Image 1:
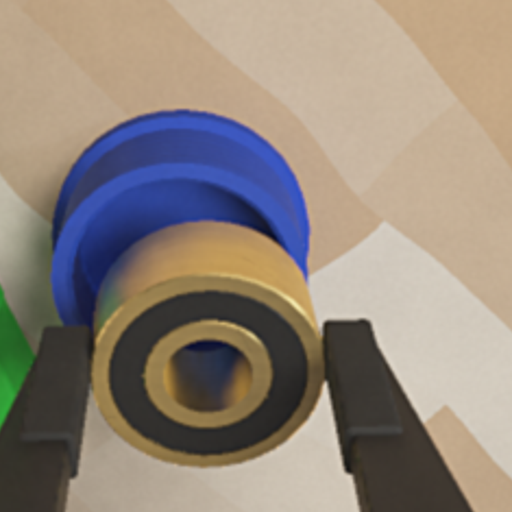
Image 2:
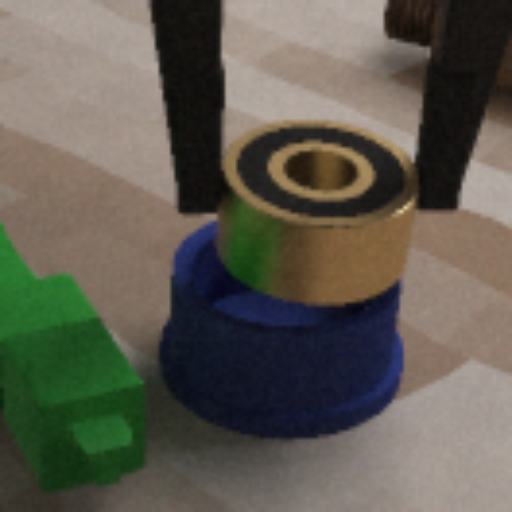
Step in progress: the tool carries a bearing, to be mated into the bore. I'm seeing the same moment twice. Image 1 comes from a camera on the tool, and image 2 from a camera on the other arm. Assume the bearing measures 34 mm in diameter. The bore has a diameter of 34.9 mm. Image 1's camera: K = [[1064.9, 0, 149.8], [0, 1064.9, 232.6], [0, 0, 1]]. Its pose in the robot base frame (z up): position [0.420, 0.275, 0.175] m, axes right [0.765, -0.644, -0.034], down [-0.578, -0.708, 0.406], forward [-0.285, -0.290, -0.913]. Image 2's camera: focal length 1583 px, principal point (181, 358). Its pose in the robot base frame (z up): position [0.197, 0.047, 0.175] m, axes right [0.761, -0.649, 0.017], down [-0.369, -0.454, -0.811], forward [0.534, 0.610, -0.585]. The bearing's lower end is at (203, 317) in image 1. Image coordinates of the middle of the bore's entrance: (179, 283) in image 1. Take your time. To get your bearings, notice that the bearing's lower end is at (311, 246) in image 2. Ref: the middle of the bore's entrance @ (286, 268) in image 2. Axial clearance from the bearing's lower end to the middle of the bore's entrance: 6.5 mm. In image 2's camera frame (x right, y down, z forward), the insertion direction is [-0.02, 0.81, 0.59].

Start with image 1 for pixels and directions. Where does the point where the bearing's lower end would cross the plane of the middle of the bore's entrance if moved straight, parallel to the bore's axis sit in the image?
(202, 298)
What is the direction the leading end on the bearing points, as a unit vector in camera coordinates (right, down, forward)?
[0.00, -0.46, 0.89]
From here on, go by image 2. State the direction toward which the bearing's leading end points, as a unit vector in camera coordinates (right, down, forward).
[-0.05, 0.77, 0.63]
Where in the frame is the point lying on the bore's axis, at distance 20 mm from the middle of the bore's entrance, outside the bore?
(293, 171)
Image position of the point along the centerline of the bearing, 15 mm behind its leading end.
(320, 174)
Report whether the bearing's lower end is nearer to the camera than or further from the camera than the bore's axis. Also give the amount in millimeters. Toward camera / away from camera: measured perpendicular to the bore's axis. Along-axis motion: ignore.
nearer, 2 mm
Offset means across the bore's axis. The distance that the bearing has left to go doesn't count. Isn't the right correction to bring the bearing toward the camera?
No
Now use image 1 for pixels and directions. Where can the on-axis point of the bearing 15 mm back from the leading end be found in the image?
(207, 373)
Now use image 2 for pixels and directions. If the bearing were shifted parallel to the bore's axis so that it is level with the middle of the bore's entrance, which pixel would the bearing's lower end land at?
(309, 277)
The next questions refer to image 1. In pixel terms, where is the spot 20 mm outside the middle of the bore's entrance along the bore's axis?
(178, 345)
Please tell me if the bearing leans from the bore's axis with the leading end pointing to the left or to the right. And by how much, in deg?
left, 1.9 degrees
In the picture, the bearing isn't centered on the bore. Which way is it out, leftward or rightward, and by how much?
Rightward, 4 mm
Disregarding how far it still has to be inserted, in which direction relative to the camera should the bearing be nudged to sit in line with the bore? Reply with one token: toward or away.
toward
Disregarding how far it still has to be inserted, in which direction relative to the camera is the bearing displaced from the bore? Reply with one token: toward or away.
away
